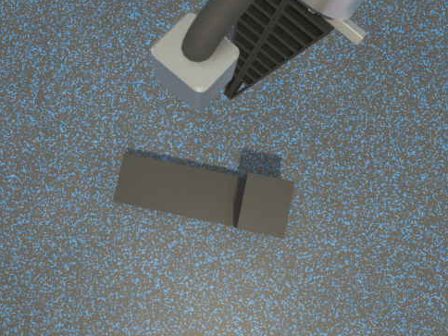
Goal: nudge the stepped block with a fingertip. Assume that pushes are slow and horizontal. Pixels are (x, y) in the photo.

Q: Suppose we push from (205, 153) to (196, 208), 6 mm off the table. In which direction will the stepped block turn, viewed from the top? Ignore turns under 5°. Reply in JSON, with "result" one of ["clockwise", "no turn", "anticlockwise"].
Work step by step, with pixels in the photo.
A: In the photo, it goes mostly down.
The center of mass is at (223, 198).
The push's line passes left of the center of mass.
Pushing down, left of the center of mass, turns it counterclockwise.
Answer: {"result": "anticlockwise"}
